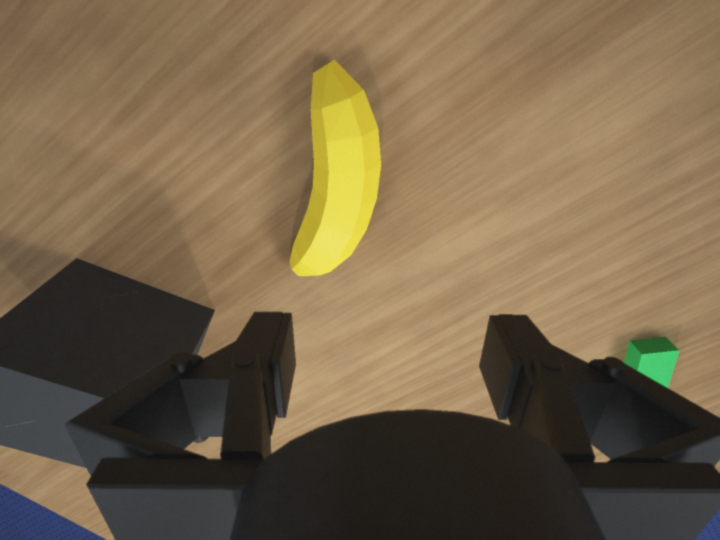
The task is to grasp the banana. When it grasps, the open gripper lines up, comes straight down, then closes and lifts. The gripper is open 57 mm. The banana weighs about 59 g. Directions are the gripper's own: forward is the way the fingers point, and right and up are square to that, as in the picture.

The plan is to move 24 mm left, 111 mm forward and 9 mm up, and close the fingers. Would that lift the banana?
Yes
